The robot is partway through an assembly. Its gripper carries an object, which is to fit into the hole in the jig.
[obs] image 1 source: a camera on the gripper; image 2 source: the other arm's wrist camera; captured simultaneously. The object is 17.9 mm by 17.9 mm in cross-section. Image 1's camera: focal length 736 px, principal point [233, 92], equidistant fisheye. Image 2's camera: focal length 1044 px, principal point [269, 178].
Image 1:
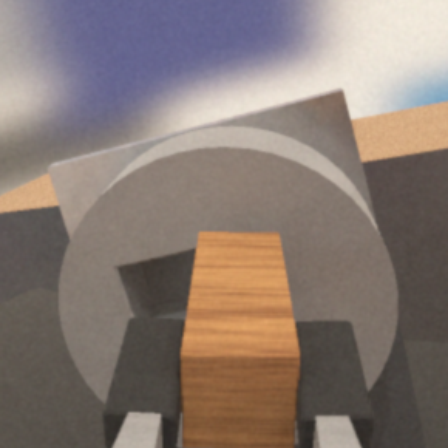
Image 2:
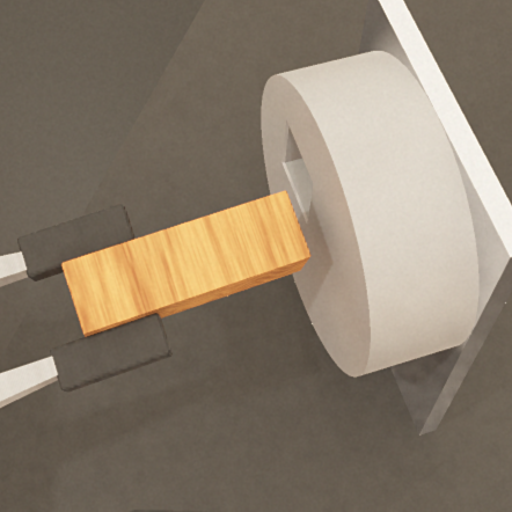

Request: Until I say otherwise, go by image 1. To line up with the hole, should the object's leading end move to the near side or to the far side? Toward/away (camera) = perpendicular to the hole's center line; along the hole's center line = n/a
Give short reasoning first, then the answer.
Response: Image 1: leading end at [238, 268], hole at [167, 297]
Image 2: leading end at [294, 231], hole at [296, 172]
Let g be the gap along the axis, d the offset away from image 1's camera, and s the offset to the right in image 1
s ≈ 14.6 mm
In image 1 it looks -11.6 mm out along the axis: 0.41 g + 0.91 d - 0.09 s = -11.6
In image 2 it looks 4.5 mm out along the axis: 0.97 g + 0.23 d = 4.5
Solving: g = 8.2 mm, d = -15.0 mm
=> Far side
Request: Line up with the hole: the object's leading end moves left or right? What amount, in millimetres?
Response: Left, 14.6 mm
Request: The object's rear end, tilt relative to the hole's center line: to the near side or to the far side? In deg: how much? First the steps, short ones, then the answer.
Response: If it were straight, the object would be seen about 21° from end-on
It's seen about 22° from end-on
Its rear end leans 22 - 21 = 1° to the far side, so its leading end points to the near side
=> Far side, 1°
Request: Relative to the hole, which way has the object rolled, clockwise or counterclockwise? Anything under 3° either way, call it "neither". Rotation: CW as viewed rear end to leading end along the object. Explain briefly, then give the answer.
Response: Across its leading end, its midline runs from [199, 267] to [277, 269]
Matched to the hole, that would run from [200, 278] to [276, 258]
So it's rolled about 16° clockwise
=> Clockwise
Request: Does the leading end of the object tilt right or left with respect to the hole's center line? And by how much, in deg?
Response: Left, 3°
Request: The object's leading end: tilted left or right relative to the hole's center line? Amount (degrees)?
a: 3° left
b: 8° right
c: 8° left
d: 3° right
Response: a
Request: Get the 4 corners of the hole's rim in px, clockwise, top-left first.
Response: [116, 268], [195, 250], [217, 324], [141, 340]
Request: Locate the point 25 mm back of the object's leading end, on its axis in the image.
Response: [238, 315]
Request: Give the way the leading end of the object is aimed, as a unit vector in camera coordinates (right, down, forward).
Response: [0.00, -0.14, 0.99]
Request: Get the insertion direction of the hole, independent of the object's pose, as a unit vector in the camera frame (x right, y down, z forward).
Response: [0.05, -0.12, 0.99]
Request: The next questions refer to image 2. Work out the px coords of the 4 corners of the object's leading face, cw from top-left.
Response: [286, 190], [311, 256], [301, 270], [278, 207]
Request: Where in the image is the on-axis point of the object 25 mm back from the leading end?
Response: [202, 261]
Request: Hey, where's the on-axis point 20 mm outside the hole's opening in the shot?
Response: [227, 191]
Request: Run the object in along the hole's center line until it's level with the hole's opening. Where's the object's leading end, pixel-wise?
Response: [324, 222]
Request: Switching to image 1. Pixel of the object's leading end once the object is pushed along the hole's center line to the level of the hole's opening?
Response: [240, 256]
